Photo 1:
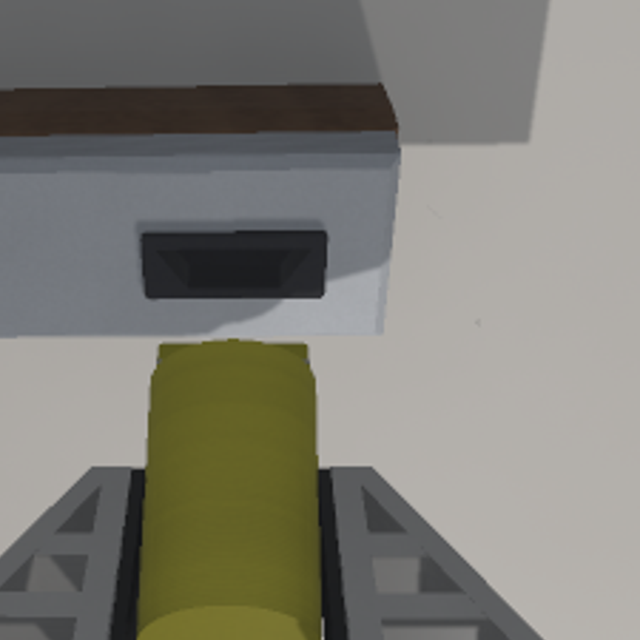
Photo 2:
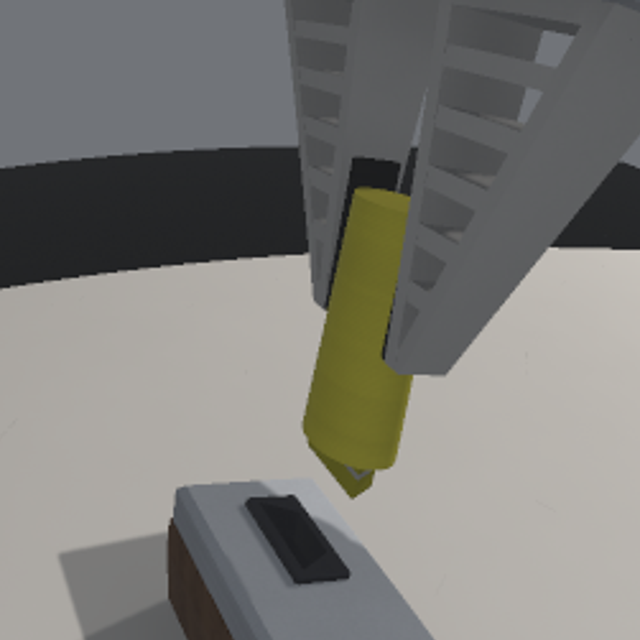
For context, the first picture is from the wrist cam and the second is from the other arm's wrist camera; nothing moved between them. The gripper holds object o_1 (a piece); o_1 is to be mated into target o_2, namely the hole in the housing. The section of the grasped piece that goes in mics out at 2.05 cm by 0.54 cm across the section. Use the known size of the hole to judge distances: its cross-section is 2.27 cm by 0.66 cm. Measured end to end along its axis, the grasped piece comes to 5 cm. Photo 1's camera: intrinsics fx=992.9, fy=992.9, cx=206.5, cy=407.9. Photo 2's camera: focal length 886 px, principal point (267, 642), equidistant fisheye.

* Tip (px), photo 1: (233, 358)
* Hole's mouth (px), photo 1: (233, 268)
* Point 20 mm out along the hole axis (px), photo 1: (232, 348)
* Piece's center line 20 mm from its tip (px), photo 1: (231, 452)
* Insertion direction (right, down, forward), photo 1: [0.03, -0.63, 0.78]
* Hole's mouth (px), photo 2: (296, 532)
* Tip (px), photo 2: (341, 470)
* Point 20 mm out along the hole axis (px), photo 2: (315, 437)
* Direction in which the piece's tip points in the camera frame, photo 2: [-0.14, 0.76, 0.63]
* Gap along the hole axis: 12.9 mm
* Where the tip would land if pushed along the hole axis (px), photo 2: (328, 530)
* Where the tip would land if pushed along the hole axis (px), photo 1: (234, 307)
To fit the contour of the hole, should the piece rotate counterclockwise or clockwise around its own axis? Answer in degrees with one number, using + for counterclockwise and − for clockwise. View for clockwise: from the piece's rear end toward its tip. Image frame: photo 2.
0
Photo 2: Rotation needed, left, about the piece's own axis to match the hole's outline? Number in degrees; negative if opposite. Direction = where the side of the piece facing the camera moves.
0
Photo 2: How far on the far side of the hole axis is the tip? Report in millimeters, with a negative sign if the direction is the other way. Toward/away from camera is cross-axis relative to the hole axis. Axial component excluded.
3.2
